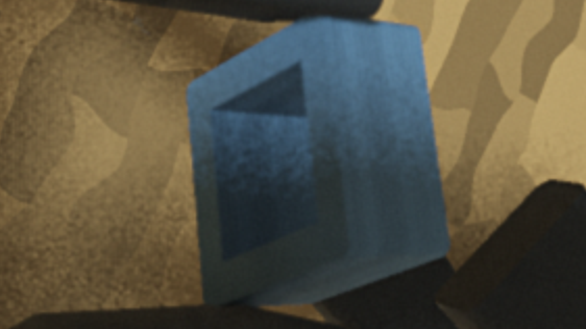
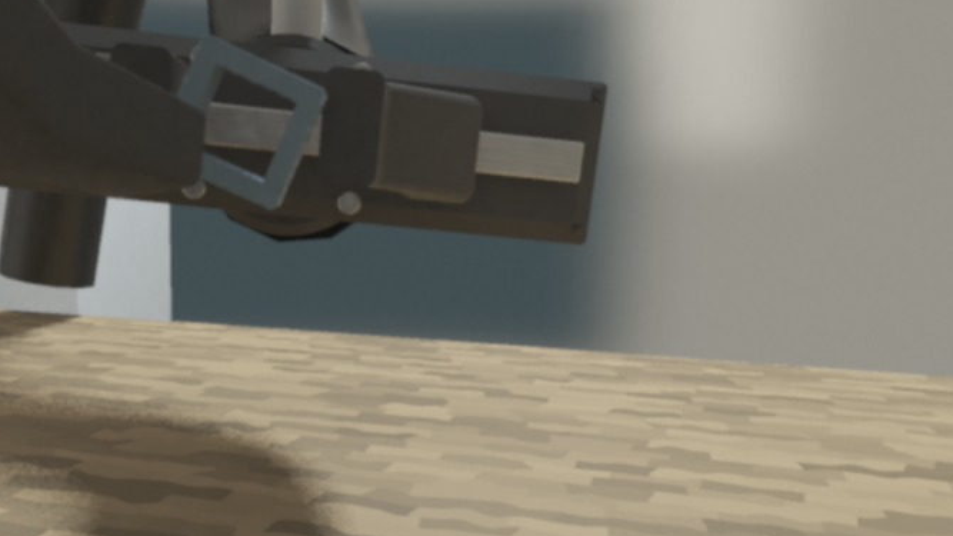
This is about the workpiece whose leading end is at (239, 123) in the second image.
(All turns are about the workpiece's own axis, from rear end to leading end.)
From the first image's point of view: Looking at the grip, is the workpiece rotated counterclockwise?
yes
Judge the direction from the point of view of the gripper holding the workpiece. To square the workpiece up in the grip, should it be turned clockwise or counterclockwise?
clockwise
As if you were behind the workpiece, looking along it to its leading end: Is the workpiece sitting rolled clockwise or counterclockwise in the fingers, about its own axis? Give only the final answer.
counterclockwise
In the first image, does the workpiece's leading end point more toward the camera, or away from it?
away
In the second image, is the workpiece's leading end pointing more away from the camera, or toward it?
toward
